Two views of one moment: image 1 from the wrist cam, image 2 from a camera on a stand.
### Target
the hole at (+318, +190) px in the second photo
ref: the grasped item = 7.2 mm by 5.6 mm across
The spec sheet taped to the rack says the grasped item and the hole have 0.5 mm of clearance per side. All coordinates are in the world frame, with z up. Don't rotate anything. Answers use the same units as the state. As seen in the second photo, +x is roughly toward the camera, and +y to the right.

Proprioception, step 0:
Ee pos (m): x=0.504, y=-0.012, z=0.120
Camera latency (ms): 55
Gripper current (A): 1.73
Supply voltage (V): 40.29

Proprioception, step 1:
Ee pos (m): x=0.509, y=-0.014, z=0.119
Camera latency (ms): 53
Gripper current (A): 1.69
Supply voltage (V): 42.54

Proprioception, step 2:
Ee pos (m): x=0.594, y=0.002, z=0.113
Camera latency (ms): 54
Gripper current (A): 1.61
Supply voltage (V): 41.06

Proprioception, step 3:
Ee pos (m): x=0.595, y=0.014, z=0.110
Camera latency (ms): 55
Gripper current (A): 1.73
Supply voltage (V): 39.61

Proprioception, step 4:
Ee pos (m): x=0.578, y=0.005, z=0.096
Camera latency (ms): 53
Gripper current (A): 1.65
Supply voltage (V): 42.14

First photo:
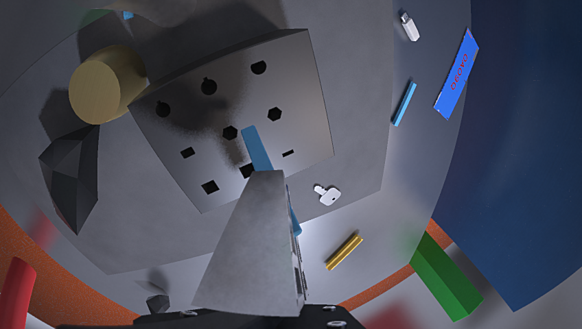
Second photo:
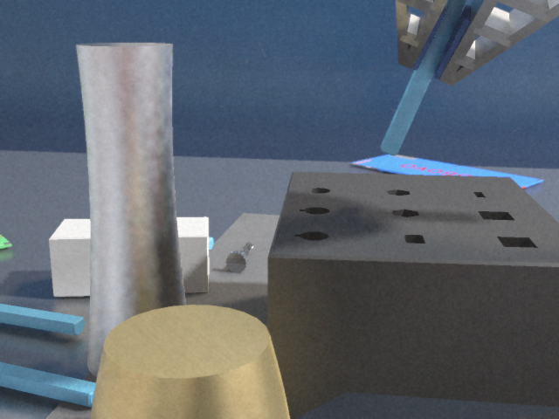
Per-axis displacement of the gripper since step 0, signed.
x=0.074, y=0.017, z=-0.024
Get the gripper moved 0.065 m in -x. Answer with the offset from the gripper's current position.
x=-0.065, y=0.000, z=0.000
